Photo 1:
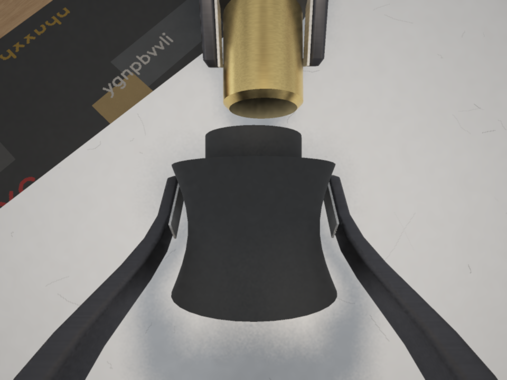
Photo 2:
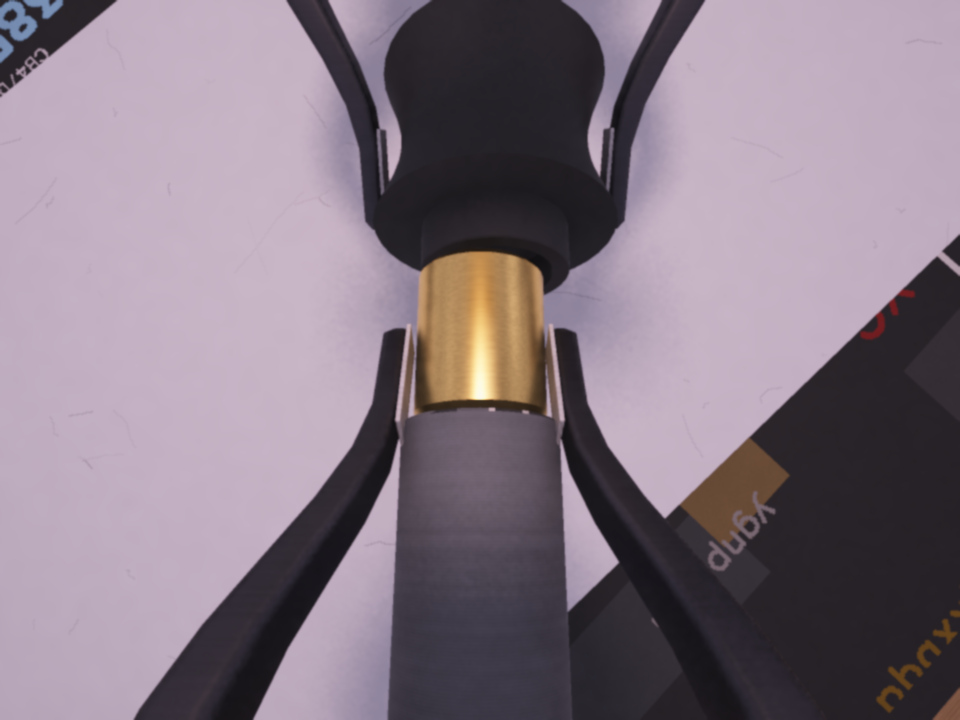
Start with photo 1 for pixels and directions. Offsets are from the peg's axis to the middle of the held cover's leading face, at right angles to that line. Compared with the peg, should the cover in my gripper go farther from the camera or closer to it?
It should go closer to the camera.
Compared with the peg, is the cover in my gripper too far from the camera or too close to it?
It's too far from the camera.
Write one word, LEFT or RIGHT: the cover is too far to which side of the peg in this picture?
LEFT
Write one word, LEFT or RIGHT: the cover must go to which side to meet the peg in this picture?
RIGHT
